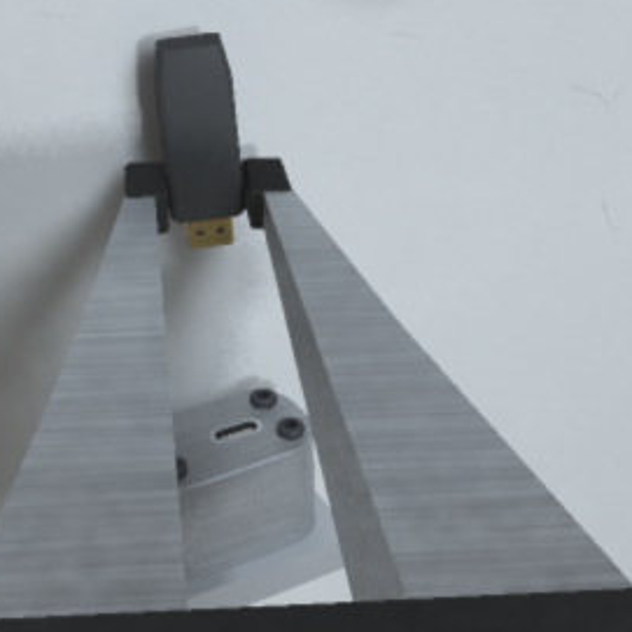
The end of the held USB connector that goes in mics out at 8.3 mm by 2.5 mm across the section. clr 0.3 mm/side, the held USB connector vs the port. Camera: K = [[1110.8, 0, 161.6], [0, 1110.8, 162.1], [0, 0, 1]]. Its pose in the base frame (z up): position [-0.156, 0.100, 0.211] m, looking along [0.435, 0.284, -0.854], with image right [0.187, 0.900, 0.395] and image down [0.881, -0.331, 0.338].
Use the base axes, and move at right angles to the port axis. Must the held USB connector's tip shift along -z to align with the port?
No

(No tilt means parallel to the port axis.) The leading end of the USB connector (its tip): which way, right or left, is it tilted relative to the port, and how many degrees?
Right, 2.7°

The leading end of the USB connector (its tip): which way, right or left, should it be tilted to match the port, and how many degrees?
Left, 2.7°

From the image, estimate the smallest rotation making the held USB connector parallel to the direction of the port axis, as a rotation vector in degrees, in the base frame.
[0, 0, -3]

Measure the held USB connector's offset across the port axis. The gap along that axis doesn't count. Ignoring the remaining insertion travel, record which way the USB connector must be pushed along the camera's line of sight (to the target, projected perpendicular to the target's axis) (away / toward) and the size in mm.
Toward, 2.9 mm

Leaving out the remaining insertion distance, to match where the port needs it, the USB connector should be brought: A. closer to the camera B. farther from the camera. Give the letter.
A

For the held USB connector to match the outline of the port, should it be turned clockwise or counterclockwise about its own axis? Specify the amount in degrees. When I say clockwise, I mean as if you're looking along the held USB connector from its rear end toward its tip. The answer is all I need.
Counterclockwise, 21.2°

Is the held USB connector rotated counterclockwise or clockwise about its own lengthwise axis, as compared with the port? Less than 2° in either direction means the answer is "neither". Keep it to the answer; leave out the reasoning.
Clockwise

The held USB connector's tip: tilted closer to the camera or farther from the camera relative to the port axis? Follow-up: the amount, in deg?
Farther, 1.1°

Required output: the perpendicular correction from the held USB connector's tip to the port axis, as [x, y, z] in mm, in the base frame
[0.1, 1.0, 3.7]

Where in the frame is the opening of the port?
(236, 430)

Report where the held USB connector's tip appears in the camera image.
(211, 244)

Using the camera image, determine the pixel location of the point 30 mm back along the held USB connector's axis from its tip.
(193, 89)

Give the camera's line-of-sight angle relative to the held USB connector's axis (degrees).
61.2°

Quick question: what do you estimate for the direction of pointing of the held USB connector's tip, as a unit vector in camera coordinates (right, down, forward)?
[0.12, 0.90, 0.41]

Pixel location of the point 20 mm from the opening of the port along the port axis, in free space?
(231, 341)

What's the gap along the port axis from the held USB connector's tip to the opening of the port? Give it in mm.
38.7 mm

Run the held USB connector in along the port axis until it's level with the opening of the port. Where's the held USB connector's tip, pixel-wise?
(222, 422)

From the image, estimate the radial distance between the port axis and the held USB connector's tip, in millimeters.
3.8 mm
